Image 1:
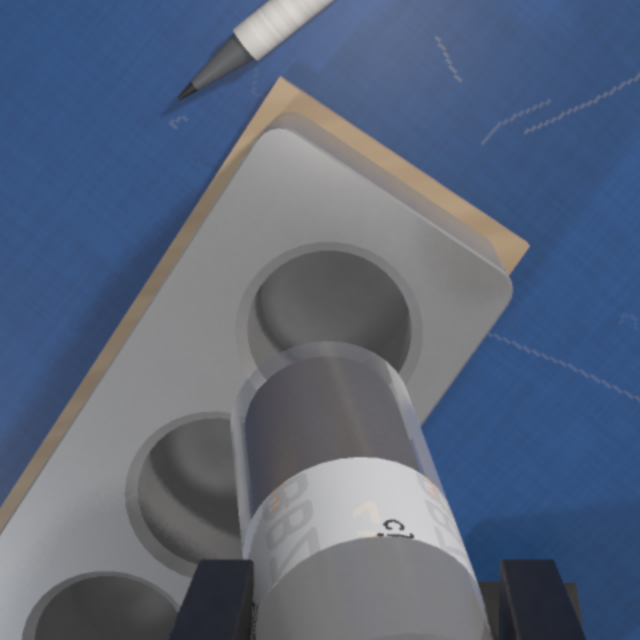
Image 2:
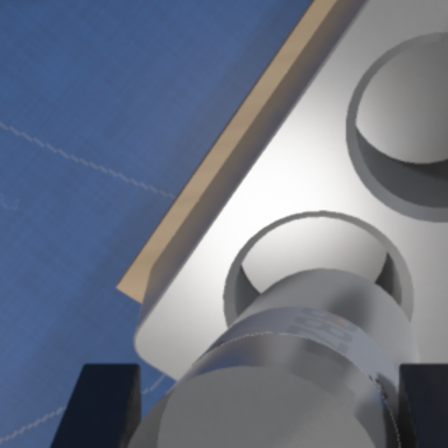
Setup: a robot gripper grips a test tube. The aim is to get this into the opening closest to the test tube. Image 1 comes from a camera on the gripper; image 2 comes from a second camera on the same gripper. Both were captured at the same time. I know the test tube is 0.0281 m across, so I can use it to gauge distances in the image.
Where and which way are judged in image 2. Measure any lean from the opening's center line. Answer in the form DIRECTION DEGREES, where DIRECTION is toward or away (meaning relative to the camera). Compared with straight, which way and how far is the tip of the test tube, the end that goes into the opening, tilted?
away 14
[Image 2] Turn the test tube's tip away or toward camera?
toward
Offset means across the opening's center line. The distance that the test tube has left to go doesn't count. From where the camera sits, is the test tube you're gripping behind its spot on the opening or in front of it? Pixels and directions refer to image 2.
In front
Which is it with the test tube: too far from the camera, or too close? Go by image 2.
Too close to the camera, 4.5 mm.
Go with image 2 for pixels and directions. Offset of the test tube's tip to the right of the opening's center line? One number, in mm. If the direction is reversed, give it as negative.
0.5
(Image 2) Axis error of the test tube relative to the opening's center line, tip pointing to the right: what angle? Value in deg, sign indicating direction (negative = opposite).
8
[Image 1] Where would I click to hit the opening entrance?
(329, 334)
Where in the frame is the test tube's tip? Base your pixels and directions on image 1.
(320, 418)
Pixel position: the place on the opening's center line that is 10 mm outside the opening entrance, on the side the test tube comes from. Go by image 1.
(326, 349)
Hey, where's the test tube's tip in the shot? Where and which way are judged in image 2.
(326, 359)
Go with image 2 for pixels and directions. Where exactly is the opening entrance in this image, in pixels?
(318, 301)
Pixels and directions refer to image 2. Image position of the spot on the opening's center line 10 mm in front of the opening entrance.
(320, 324)
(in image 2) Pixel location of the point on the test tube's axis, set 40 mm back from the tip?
(287, 435)
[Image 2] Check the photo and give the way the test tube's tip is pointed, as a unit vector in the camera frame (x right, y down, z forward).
[0.16, 0.01, 0.99]
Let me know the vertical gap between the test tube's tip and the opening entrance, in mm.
32.7 mm
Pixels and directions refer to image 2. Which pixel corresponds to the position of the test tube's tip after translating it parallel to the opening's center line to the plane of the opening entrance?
(318, 277)
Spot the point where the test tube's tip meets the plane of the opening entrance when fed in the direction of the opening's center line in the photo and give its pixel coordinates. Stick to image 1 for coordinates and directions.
(329, 358)
